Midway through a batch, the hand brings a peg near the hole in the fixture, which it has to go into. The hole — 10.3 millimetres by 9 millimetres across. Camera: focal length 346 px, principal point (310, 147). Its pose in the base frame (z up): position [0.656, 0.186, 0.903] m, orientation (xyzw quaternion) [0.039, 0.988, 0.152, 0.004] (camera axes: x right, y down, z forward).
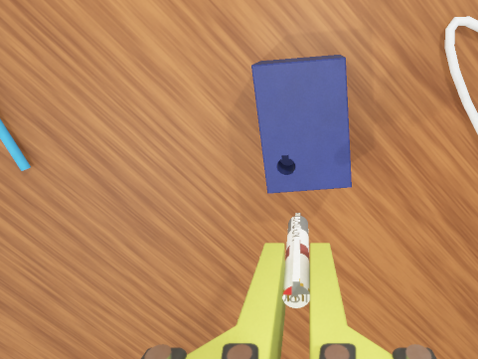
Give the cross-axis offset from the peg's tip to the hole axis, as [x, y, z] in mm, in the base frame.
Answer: [6.1, -10.6, 0.0]

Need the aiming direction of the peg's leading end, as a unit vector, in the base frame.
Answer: [0.02, 0.00, -1.00]

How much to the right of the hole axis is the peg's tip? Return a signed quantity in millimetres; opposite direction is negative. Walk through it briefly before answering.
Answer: Leading end at (298, 224), hole at (286, 166)
Gap along the axis ≈ 37.9 mm
Pushed straight in, it lands at (300, 185)
Its miss has a component of 16.2 px to the right
Scale that way ≈ 2.02 px/mm
Offset = 16.2 / 2.02 = 8.0 mm
Final answer: 8.0

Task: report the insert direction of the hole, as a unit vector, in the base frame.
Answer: [0.00, 0.00, -1.00]

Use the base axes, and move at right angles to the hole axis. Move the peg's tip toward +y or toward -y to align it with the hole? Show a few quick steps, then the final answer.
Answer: Move to the right ≈ -8.0 mm, along [-0.98, 0.20, 0.00]
Move further from the camera ≈ -9.2 mm, along [0.20, 0.98, 0.00]
y: -8.0 × 0.2 + -9.2 × 0.98 = -10.6 mm
Final answer: -y

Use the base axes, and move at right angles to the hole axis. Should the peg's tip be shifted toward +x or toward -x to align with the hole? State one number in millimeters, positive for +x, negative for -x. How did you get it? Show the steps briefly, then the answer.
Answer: Move to the right ≈ -8.0 mm, along [-0.98, 0.20, 0.00]
Move further from the camera ≈ -9.2 mm, along [0.20, 0.98, 0.00]
x: -8.0 × -0.98 + -9.2 × 0.2 = 6.0 mm
Final answer: 6.0

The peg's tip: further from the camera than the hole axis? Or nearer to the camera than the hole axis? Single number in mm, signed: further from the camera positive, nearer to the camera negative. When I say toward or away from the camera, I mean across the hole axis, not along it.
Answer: 9.2

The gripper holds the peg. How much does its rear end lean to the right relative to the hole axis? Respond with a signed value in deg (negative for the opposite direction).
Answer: 1
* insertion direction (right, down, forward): [0.00, -0.30, 0.95]
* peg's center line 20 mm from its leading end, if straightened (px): (296, 254)
